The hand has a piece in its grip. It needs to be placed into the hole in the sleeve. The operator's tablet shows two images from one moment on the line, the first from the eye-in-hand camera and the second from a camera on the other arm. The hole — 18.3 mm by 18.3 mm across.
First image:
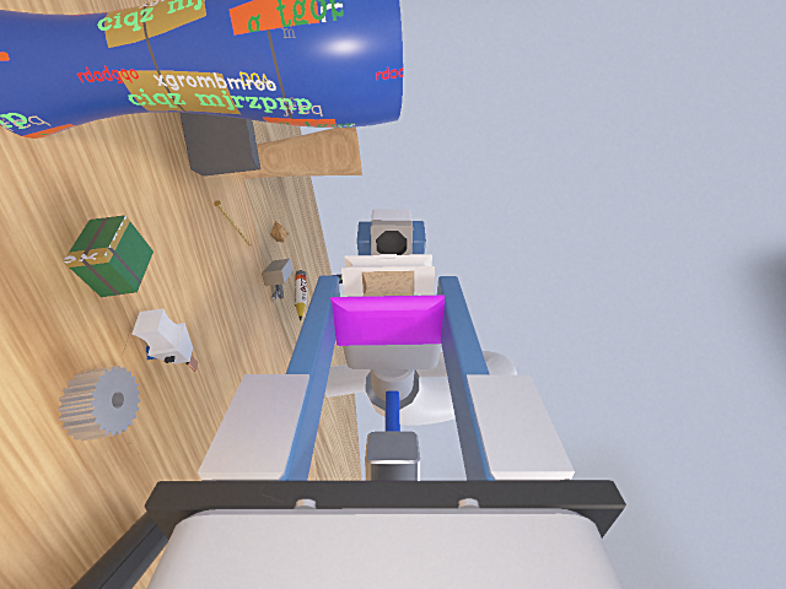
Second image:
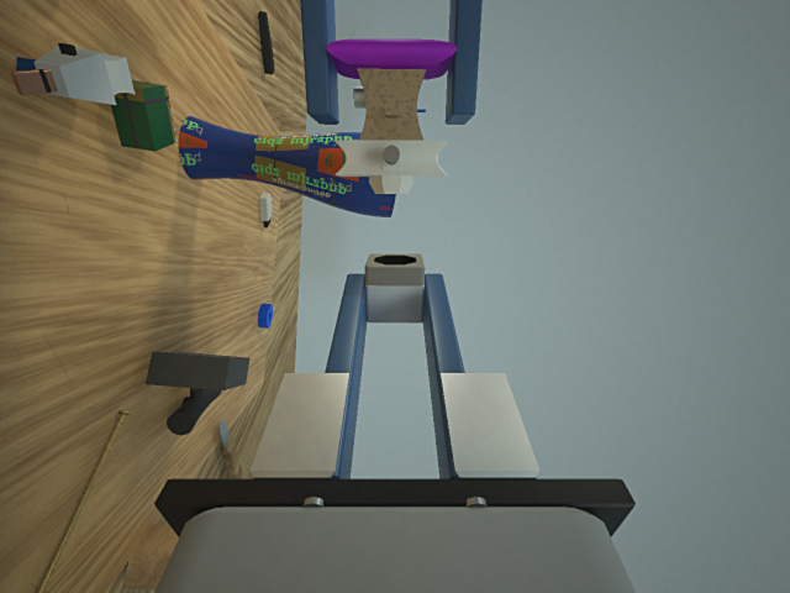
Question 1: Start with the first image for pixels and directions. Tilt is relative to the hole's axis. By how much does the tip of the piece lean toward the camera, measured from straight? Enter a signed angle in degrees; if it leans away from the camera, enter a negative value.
-2.9°
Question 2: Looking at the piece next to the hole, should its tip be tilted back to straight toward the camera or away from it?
Its tip should be tilted back toward the camera.
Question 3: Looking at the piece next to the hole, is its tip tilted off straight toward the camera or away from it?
Its tip is tilted off away from the camera.
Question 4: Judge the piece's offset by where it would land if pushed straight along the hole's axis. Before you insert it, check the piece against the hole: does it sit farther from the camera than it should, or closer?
Closer
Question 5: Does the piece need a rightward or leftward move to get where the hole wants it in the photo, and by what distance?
Rightward, 2 mm
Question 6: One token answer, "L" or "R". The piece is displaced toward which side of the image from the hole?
L
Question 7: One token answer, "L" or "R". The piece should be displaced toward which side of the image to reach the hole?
R
